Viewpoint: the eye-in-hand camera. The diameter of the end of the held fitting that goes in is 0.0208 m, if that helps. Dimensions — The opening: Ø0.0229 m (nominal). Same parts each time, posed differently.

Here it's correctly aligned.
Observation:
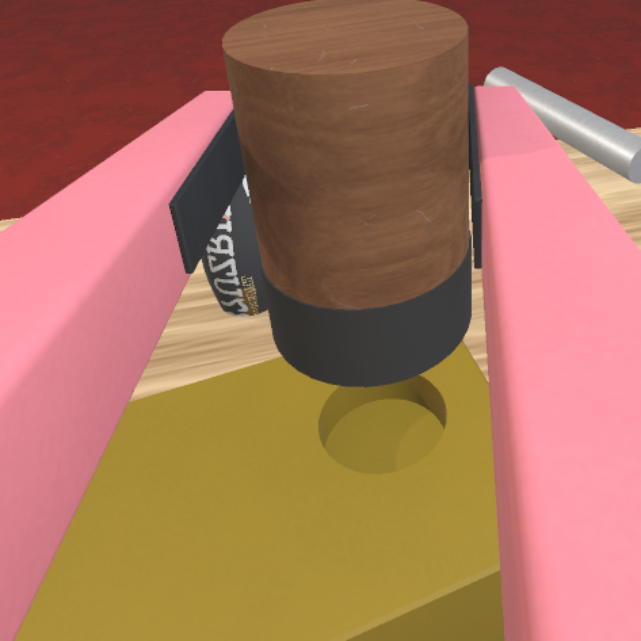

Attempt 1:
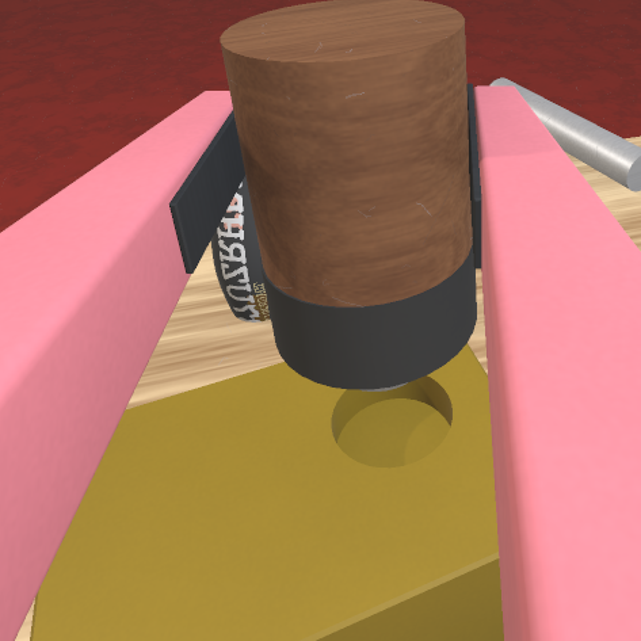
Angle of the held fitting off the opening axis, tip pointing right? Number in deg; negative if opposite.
0.8
